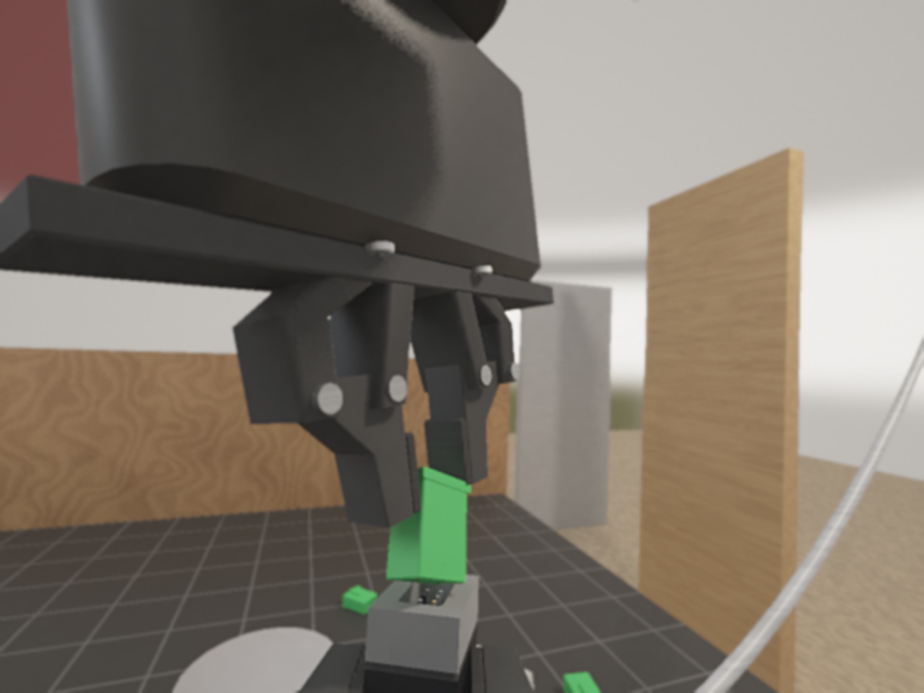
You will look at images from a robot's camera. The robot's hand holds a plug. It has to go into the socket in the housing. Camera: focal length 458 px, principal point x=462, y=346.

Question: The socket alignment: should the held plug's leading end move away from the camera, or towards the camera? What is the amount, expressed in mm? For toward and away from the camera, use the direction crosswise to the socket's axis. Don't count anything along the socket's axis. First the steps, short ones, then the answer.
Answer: Leading end at x=427, y=581, socket at x=429, y=590
Gap along the axis ≈ 3.5 mm
Pushed straight in, it lands at x=426, y=601
Its miss has a component of 11.1 px towards the camera
Scale that way ≈ 1.87 px/mm
Offset = 11.1 / 1.87 = 5.9 mm
Final answer: Away, 5.9 mm

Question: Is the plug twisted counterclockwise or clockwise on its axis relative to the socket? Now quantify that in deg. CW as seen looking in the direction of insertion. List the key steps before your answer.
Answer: Across its leading end, its midline runs from x=410, y=582 to x=444, y=581
Matched to the socket, that would run from x=406, y=581 to x=448, y=581
So it's rolled about 25° clockwise
Final answer: Clockwise, 25 degrees

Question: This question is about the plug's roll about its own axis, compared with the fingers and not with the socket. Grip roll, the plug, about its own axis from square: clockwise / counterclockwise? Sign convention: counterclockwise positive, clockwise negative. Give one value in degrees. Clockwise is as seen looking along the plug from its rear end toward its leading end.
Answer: 3

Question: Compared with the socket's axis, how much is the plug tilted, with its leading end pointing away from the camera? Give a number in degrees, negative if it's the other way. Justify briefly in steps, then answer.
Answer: If it were straight, the plug would be seen about 72° from end-on
It's seen about 94° from end-on
Its rear end leans 94 - 72 = 22° away from the camera, so its leading end points towards the camera
Final answer: -22
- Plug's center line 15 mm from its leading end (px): x=430, y=502
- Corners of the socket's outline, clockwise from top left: x=418, y=576, x=457, y=580, x=442, y=606, x=396, y=601
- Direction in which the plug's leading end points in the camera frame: [-0.01, 0.86, -0.51]
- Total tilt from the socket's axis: 21 degrees
